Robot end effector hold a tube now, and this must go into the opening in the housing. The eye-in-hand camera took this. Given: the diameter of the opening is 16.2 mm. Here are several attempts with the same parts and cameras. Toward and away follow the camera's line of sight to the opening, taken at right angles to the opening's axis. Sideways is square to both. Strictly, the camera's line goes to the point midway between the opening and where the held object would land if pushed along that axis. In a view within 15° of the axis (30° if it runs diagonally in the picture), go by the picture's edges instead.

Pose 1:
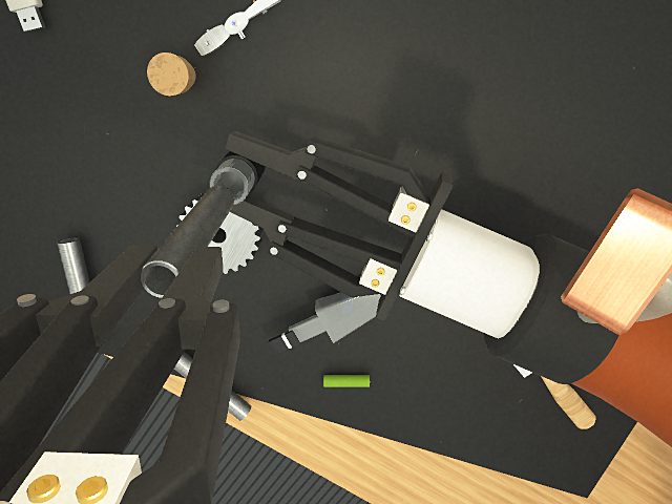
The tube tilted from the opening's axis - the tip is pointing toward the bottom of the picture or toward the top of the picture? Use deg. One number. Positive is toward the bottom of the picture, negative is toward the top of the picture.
0

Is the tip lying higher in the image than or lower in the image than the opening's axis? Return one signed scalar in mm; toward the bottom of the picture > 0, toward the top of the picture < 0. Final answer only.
0
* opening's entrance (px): (229, 186)
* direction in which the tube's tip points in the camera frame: [0.02, -0.41, 0.91]
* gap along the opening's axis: 22 mm

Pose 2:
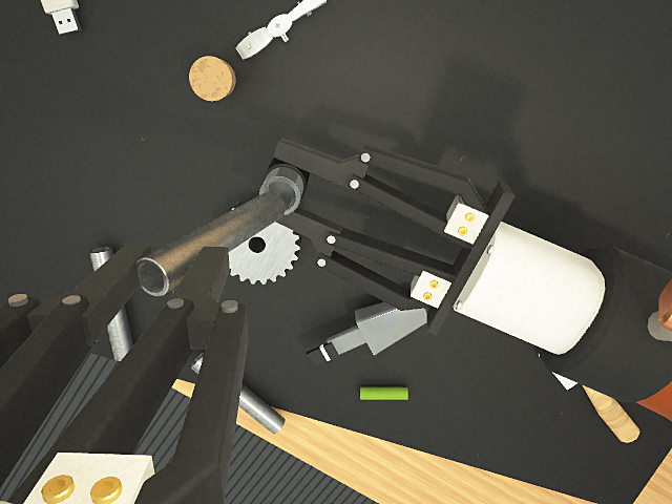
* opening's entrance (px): (279, 196)
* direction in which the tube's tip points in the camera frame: [0.38, -0.37, 0.85]
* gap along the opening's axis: 14 mm

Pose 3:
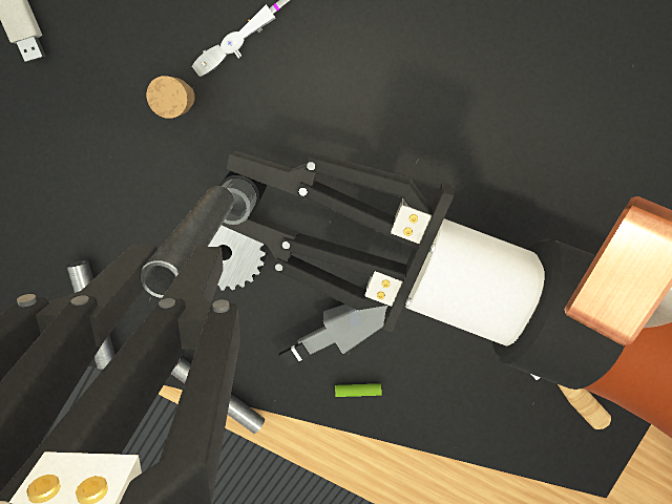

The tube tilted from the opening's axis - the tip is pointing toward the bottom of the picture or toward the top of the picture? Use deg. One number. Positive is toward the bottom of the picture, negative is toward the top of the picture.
0

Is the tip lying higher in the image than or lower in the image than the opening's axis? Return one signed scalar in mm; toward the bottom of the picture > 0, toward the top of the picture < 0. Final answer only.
-11
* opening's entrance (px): (231, 206)
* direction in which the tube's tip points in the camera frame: [0.02, -0.41, 0.91]
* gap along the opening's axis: 20 mm

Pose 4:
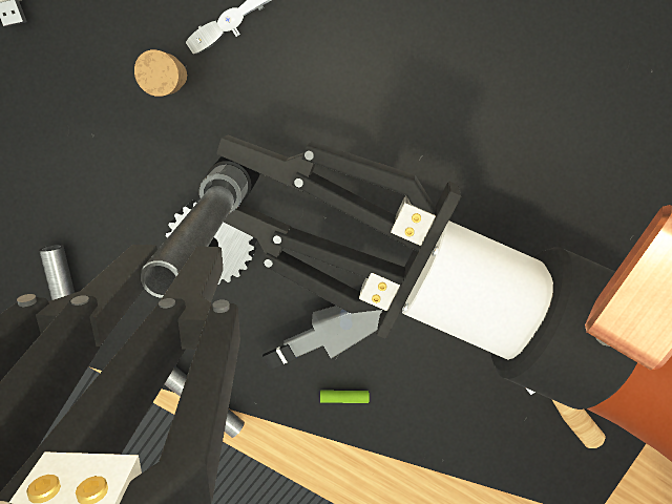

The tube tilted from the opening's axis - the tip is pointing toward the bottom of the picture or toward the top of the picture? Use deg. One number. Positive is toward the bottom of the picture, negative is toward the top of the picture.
0

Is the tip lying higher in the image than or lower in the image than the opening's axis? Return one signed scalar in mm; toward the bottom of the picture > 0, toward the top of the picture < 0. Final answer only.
+2
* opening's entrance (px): (220, 194)
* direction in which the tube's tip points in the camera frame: [0.02, -0.41, 0.91]
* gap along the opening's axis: 2 mm

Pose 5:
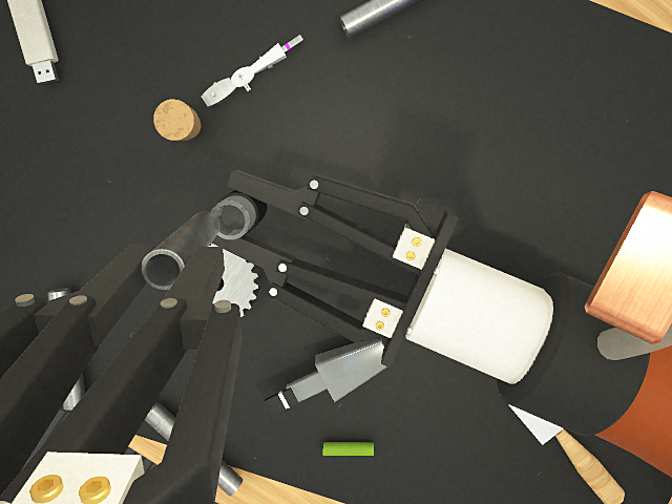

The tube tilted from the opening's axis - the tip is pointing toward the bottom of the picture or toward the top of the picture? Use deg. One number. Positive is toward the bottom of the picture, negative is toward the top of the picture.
+1

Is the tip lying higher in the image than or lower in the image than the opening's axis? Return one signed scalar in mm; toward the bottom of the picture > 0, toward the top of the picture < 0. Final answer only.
0
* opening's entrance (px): (229, 220)
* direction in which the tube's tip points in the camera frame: [-0.08, -0.23, 0.97]
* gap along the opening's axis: 10 mm

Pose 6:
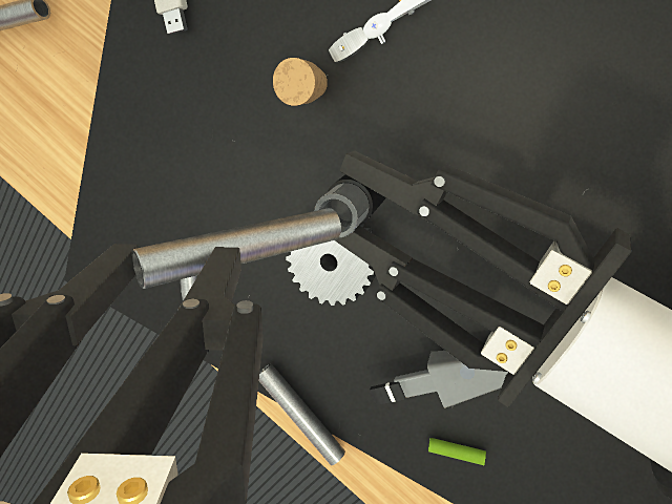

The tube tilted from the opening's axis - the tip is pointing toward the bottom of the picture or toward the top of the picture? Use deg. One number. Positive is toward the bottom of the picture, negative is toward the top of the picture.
+1

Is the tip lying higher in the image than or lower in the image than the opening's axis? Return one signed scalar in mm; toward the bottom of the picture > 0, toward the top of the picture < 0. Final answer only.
+2
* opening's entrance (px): (335, 216)
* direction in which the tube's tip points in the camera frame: [0.81, -0.22, 0.54]
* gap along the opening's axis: 5 mm

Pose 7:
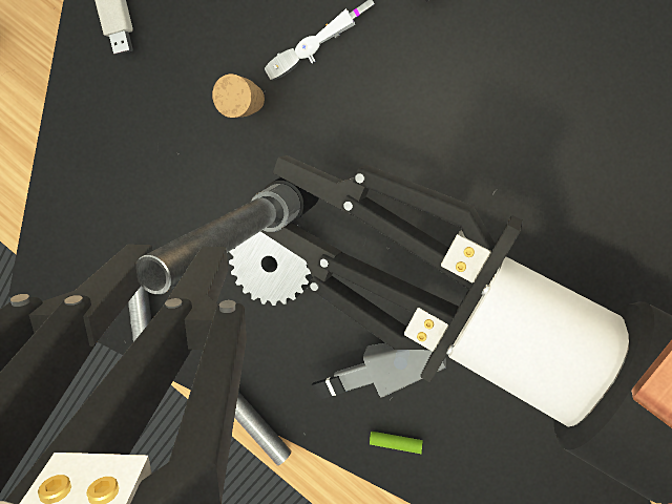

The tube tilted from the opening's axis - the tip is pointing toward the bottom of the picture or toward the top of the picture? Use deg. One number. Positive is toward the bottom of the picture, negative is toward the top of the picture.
0

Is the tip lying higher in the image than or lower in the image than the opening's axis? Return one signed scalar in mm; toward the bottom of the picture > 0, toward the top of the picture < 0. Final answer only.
-1
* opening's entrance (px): (268, 212)
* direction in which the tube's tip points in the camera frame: [0.31, -0.32, 0.89]
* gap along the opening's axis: 3 mm

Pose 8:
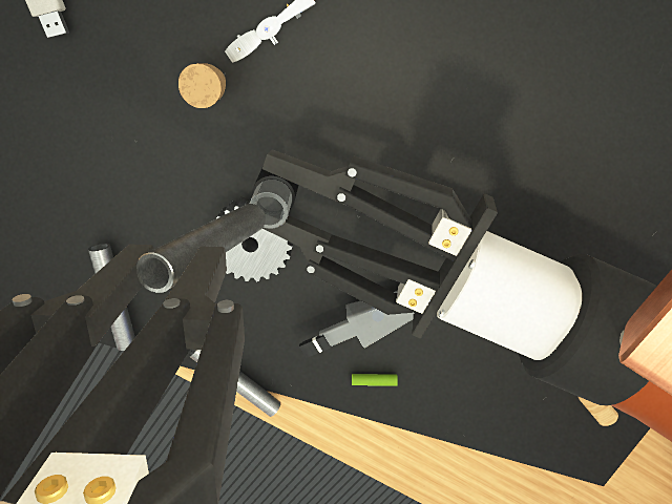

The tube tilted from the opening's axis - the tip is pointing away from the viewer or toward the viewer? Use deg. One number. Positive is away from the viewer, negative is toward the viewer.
+7

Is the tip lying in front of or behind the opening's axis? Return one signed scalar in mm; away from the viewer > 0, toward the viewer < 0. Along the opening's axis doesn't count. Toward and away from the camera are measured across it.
-1
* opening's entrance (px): (268, 211)
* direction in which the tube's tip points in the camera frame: [0.23, -0.28, 0.93]
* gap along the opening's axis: 14 mm
